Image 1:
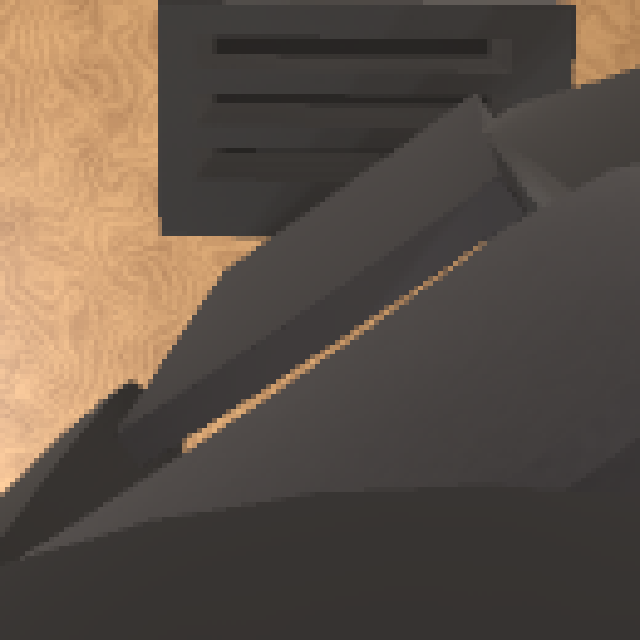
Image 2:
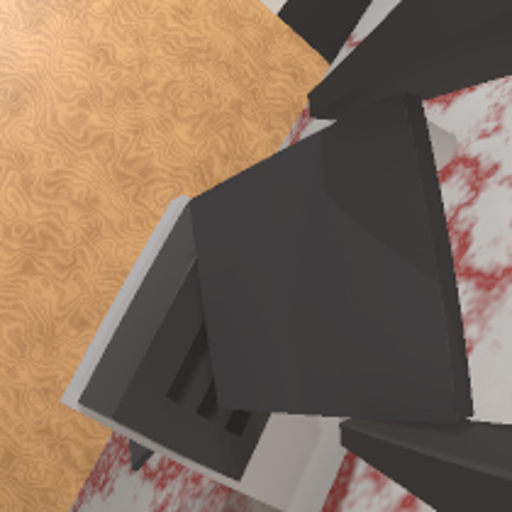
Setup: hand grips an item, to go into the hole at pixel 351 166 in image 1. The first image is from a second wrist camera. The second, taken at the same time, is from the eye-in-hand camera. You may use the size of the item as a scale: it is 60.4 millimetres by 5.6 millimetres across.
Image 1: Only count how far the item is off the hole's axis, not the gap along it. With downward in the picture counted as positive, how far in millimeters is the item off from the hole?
+5.2 mm
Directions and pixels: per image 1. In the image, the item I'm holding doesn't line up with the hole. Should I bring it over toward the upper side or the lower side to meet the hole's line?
upper
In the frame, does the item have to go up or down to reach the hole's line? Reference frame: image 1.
It has to go up in the frame.
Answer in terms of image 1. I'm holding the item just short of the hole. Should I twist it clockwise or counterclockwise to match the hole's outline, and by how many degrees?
Clockwise, 37 degrees.
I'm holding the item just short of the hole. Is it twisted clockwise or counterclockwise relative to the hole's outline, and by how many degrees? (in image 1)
Counterclockwise, 37 degrees.
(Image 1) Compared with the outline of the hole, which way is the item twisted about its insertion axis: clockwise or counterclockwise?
It's twisted counterclockwise.
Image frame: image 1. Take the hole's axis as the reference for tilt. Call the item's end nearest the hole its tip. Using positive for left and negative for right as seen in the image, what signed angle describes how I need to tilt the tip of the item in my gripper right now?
4°
